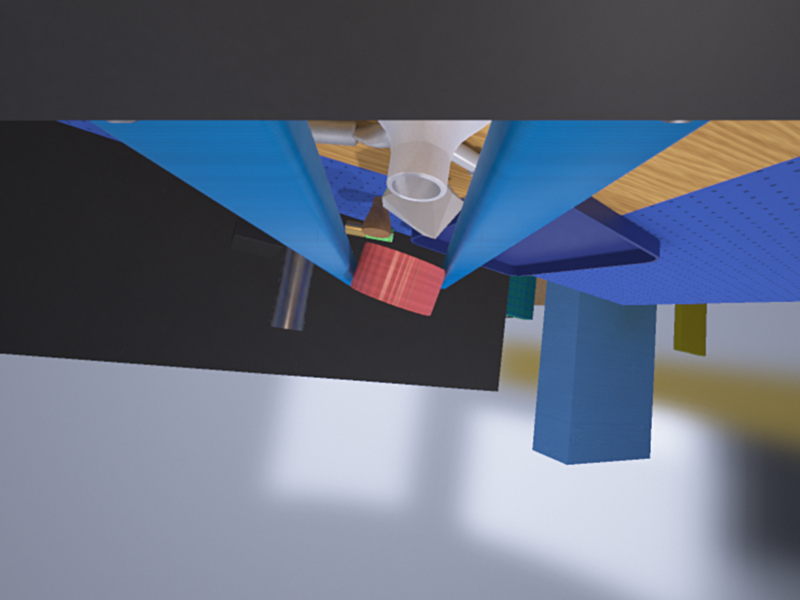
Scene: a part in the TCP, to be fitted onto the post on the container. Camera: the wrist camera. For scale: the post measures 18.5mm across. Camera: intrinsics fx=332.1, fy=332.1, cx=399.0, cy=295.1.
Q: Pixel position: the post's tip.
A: [416, 188]
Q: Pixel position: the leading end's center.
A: [406, 257]
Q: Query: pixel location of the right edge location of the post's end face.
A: [445, 193]
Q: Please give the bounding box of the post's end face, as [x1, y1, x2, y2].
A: [386, 173, 446, 201]
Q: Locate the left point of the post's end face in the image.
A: [386, 184]
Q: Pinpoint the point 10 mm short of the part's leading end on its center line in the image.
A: [394, 289]
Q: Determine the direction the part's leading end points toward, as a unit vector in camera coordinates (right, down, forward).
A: [0.34, -0.94, -0.05]
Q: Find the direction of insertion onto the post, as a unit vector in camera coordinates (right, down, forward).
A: [0.14, -0.98, 0.13]
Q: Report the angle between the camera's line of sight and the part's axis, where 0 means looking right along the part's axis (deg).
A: 86
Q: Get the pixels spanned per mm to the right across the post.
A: 3.3
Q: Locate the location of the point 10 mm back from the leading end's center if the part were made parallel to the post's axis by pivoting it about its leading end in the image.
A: [401, 290]
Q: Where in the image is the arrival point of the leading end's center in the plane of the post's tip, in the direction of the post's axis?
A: [416, 188]
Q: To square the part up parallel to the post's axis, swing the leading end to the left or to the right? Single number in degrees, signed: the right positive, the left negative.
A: -12
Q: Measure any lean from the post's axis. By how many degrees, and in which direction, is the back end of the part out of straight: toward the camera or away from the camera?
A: 11°, away from the camera
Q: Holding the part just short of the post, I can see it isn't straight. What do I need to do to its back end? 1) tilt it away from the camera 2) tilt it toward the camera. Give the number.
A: 2
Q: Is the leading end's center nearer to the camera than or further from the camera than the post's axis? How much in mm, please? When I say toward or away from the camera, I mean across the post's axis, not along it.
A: 0.3 mm nearer
